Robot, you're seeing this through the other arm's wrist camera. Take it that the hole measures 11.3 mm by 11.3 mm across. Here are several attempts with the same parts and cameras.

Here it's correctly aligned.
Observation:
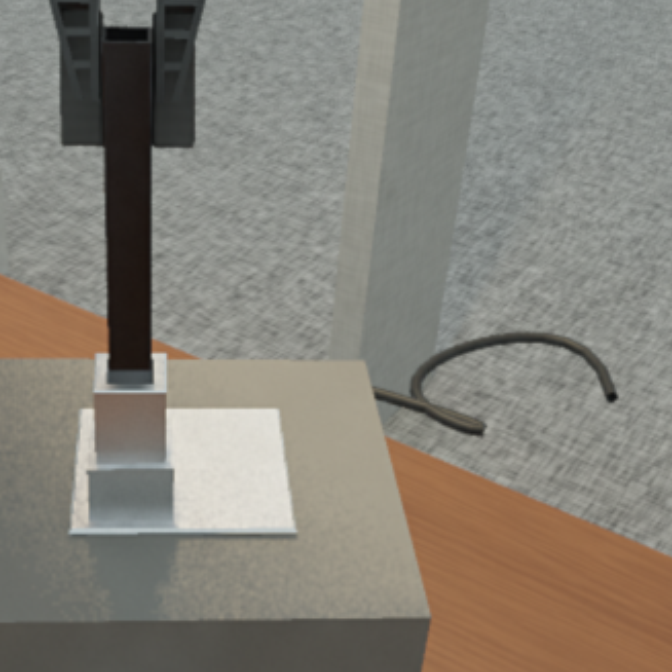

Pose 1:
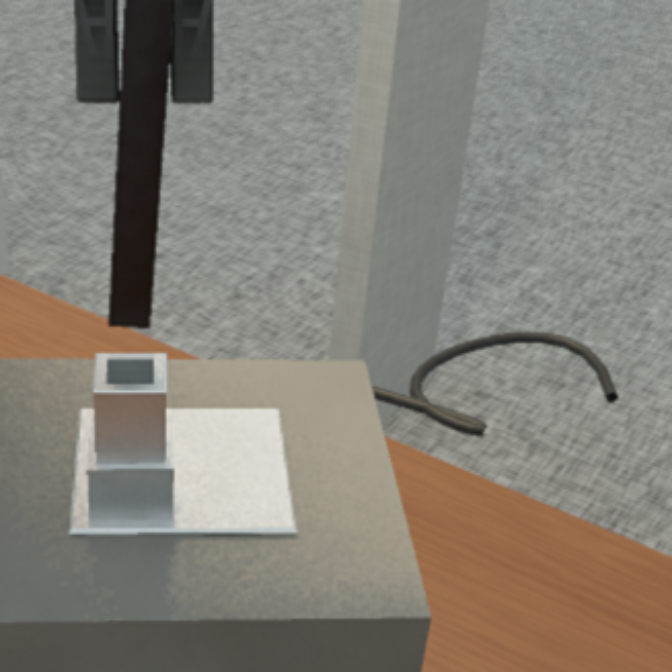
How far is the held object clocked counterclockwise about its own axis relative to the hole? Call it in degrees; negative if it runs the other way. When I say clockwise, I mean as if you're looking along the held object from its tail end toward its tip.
0
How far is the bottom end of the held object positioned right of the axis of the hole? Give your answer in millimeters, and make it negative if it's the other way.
-0.1
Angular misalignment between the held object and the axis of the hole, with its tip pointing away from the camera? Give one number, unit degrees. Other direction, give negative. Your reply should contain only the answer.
0
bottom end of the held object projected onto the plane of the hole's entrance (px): [130, 351]

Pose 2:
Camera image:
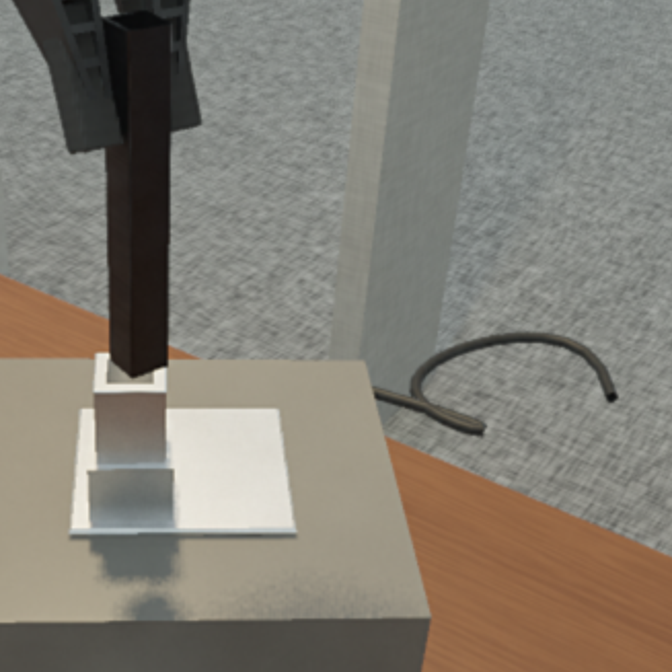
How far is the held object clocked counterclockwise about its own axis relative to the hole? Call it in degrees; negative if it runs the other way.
+33
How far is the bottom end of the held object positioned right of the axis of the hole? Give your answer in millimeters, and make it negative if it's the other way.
+2.0
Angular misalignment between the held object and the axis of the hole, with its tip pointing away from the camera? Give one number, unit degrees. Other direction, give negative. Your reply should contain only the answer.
0
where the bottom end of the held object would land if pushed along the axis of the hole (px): [139, 397]

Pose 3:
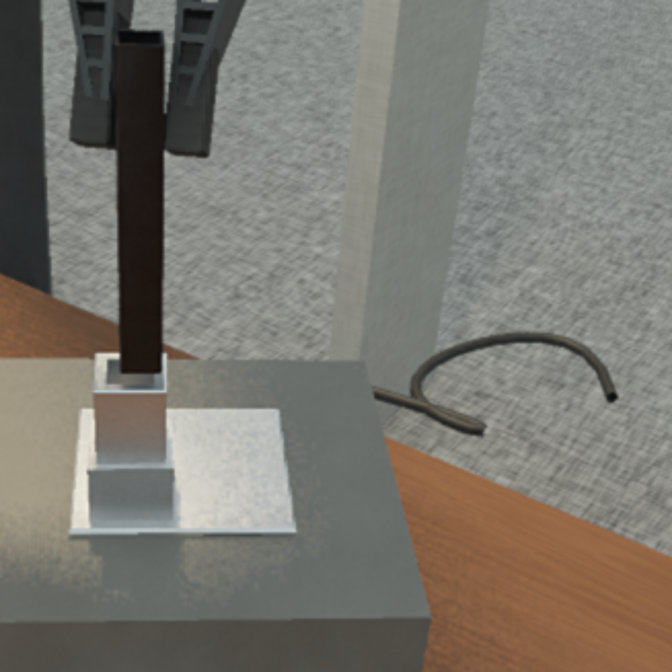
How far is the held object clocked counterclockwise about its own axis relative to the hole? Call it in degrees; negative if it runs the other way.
+3
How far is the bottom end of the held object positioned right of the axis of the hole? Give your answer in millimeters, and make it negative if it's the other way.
+2.4
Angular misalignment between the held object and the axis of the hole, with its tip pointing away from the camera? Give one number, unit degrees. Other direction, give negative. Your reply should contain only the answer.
0
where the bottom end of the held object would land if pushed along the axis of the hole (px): [140, 372]

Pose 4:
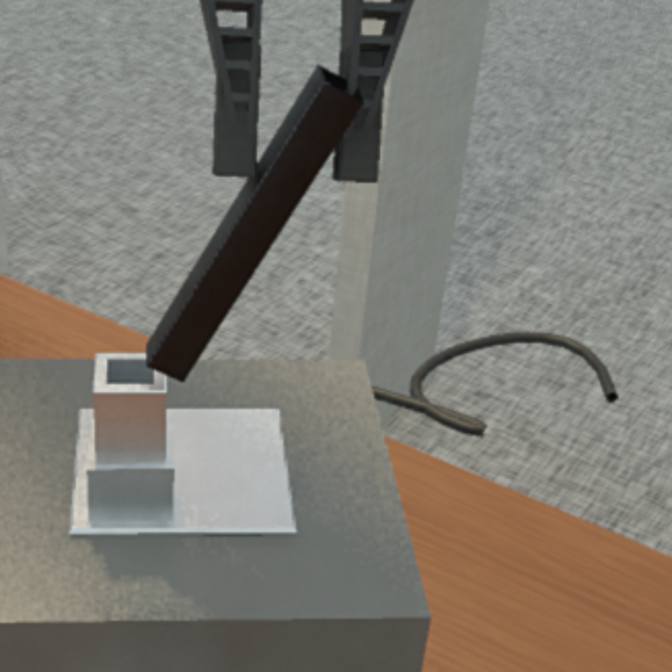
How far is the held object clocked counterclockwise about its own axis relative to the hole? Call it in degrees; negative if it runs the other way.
0
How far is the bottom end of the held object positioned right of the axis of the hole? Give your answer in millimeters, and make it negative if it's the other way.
+8.0
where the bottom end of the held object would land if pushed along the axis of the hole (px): [164, 377]

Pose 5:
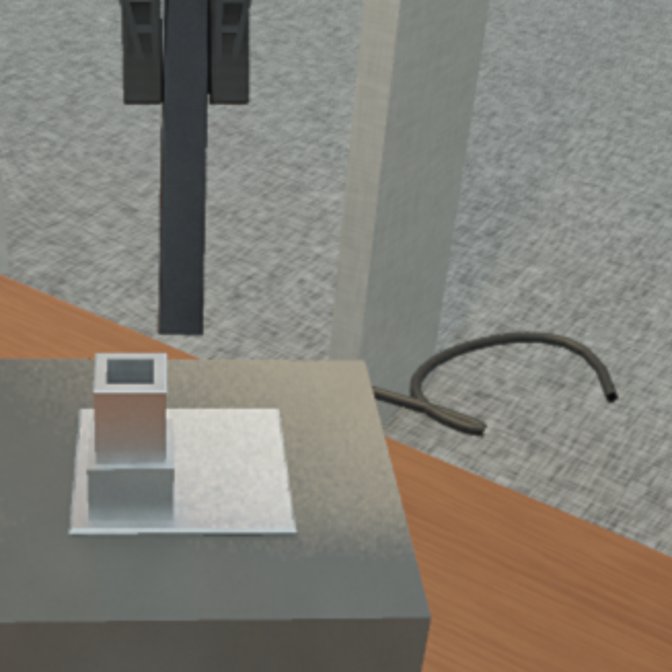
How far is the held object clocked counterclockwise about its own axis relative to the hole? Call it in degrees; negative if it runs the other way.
+3
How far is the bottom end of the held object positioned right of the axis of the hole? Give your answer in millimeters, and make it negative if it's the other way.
+11.5
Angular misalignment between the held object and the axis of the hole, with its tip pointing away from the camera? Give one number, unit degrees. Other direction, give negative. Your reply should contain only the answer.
-30
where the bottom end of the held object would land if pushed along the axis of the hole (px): [179, 371]

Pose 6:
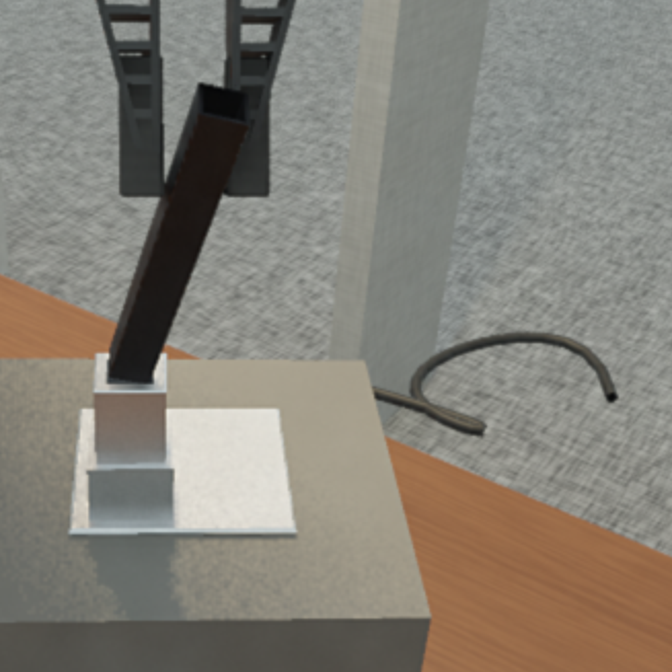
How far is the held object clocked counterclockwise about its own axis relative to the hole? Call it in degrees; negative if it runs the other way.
+2
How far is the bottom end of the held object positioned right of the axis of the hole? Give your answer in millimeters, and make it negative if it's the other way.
-0.1
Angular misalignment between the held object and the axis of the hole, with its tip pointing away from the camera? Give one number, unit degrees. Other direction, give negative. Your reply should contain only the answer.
+16
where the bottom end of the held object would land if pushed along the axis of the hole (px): [130, 376]

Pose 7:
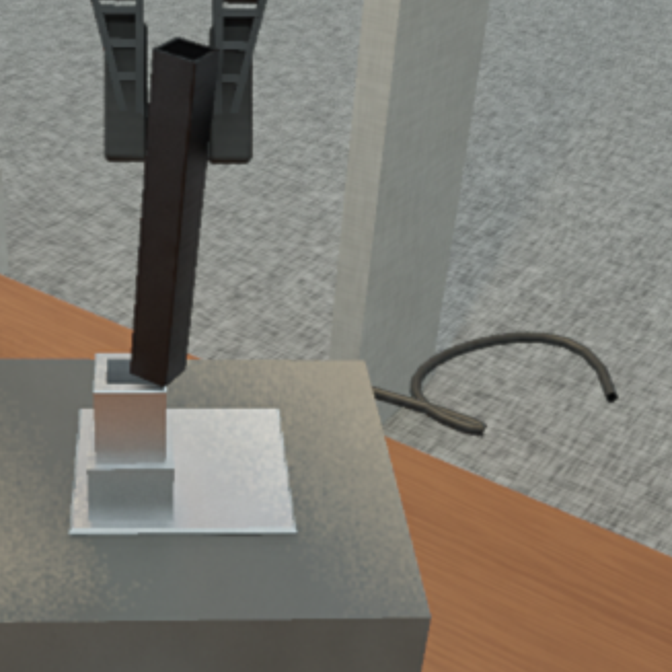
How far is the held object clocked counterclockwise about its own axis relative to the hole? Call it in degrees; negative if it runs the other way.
-32
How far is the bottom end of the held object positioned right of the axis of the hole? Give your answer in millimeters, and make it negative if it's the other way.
+6.4
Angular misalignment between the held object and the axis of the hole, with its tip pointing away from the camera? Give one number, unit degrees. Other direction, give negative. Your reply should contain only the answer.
+2
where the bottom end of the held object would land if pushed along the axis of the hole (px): [157, 381]
